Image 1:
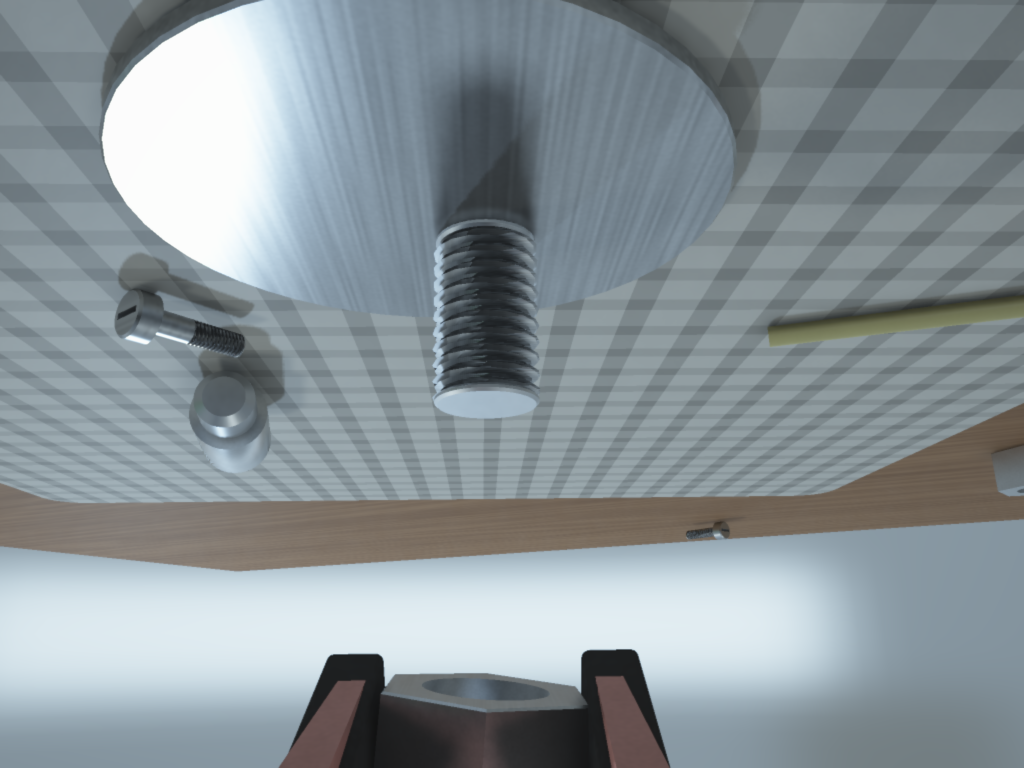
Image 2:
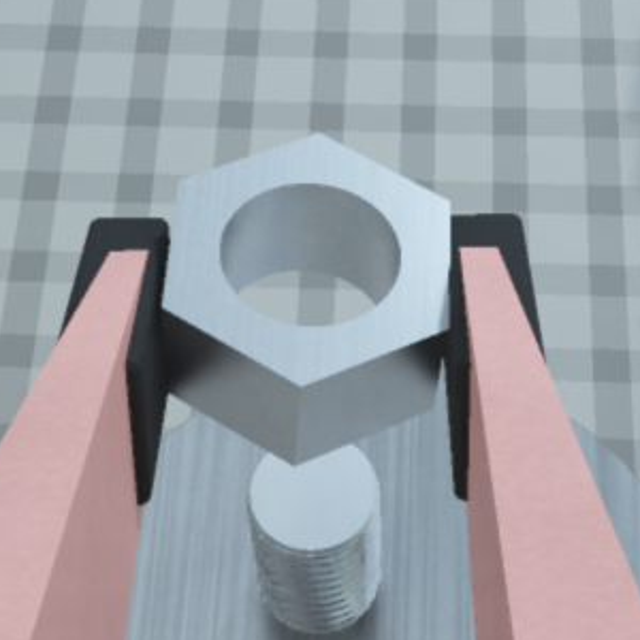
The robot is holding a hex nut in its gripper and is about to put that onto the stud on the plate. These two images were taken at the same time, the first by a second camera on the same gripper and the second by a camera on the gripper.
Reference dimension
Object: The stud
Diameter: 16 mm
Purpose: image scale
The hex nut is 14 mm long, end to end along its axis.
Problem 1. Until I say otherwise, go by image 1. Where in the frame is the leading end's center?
(485,688)
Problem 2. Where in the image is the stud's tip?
(486,405)
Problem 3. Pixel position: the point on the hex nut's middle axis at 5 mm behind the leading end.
(482,729)
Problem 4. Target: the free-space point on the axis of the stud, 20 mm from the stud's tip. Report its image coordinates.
(487,544)
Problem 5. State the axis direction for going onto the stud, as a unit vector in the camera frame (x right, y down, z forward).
[-0.02, -0.95, 0.30]
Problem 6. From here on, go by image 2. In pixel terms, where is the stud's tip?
(312,491)
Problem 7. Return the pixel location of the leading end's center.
(303,338)
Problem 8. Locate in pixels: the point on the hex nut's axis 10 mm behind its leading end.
(308,276)
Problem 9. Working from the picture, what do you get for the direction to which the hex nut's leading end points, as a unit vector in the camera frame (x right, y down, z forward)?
[-0.10, 0.62, 0.78]
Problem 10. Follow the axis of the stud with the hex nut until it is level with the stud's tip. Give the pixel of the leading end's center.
(315,501)
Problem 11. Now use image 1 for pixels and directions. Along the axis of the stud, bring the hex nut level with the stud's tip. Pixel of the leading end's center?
(484,403)
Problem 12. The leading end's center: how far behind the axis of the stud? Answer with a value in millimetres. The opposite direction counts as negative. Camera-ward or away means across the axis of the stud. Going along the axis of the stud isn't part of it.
-1.2
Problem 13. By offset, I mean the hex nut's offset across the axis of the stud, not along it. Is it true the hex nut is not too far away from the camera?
Yes
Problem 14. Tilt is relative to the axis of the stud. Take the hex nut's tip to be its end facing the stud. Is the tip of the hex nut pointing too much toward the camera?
Yes
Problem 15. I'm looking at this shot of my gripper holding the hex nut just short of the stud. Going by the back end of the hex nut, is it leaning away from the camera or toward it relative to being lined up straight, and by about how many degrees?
Away from the camera, 6°
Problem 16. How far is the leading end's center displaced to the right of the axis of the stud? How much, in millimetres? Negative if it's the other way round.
-0.4
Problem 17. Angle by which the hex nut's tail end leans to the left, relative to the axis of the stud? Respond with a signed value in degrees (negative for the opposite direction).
5
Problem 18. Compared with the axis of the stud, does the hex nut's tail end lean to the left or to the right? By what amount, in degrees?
left, 5°
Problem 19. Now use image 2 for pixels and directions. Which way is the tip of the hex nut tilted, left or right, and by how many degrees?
Left, 5 degrees
